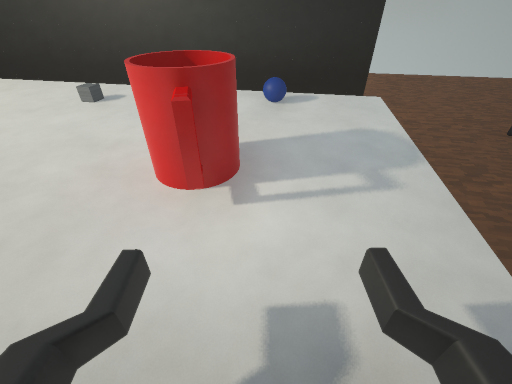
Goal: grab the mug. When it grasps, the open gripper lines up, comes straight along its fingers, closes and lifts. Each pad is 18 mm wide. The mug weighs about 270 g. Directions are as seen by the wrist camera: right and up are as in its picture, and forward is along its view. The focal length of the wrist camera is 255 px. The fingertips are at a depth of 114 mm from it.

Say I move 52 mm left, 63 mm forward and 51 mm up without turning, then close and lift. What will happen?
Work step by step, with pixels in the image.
Open fingertips: (110, 163) and (249, 162)
Their height above the table: 48 mm
Way in: clear.
Between the pads: nothing. They close 7 mm short of it.
Answer: The fingers miss it, and close on air.

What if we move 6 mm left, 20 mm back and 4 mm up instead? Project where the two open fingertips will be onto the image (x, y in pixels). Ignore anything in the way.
(107, 268) and (369, 266)

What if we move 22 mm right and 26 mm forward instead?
(207, 249) and (382, 248)

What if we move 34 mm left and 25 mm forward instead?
(102, 250) and (280, 249)

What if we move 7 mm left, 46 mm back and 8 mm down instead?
(46, 341) and (406, 338)
